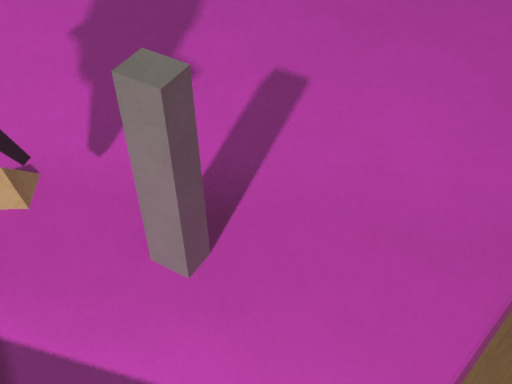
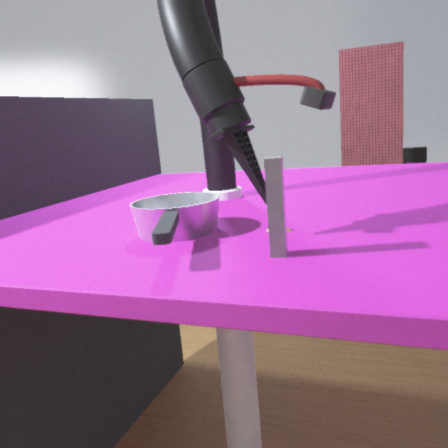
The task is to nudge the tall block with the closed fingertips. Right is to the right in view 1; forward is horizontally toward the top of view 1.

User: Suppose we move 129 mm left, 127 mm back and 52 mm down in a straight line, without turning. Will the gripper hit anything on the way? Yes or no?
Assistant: Yes
